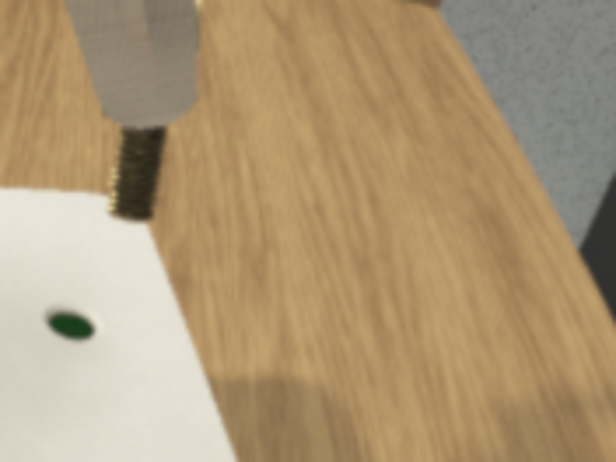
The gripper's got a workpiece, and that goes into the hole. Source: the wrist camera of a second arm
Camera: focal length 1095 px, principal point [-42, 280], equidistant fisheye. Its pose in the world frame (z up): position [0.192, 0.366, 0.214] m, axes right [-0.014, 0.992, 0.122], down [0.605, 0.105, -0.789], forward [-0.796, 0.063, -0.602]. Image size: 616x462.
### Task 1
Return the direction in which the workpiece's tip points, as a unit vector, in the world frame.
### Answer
[0.26, 0.02, -0.97]
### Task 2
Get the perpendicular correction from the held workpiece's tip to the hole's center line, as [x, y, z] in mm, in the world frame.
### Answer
[-0.5, -6.0, 0.0]
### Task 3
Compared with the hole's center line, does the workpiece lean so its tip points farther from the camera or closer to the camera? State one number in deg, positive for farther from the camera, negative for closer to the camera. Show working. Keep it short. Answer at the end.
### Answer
If it were straight, the workpiece would be seen about 58° from end-on
It's seen about 73° from end-on
Its tail end leans 73 - 58 = 15° farther from the camera, so its tip points closer to the camera
Final answer: -15
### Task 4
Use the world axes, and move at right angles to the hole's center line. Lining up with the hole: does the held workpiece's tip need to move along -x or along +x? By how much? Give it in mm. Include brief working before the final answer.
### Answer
Move right ≈ -5.9 mm, along [0.23, 0.97, 0.00]
Move farther from the camera ≈ -0.9 mm, along [-0.97, 0.23, 0.00]
x: -5.9 × 0.23 + -0.9 × -0.97 = -0.5 mm
Final answer: -x, 0.5 mm
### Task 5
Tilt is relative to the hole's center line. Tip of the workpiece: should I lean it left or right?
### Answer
Left.
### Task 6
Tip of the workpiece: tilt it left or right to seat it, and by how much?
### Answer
Left by 4°
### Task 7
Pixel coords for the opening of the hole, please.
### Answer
[73, 321]
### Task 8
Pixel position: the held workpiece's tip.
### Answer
[129, 215]
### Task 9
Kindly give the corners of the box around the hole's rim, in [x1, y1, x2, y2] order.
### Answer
[48, 305, 98, 337]
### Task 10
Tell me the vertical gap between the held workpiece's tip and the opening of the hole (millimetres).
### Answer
28.4 mm
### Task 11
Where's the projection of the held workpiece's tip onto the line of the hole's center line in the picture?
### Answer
[99, 210]
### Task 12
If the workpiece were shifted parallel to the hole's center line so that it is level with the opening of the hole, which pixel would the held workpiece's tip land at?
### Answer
[101, 325]
